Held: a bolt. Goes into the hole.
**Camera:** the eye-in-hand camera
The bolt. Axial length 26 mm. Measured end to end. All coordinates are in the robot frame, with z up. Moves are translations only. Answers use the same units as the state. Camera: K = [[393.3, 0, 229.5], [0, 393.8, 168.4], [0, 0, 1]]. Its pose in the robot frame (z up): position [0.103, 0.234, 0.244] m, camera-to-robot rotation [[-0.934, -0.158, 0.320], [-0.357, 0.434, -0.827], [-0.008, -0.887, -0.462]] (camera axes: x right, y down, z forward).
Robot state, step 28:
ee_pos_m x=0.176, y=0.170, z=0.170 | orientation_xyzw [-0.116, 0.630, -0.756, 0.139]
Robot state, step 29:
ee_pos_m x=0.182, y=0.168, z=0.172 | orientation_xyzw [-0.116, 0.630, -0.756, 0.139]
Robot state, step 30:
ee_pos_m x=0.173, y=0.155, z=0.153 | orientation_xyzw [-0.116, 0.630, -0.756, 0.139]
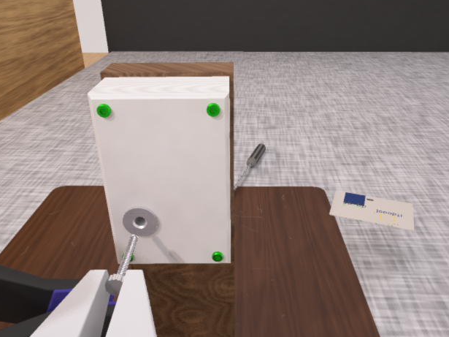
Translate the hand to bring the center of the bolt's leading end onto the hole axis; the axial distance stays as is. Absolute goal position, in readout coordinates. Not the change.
x=0.173, y=0.155, z=0.153
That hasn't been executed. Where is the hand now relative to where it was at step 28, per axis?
x=-0.003, y=-0.015, z=-0.017
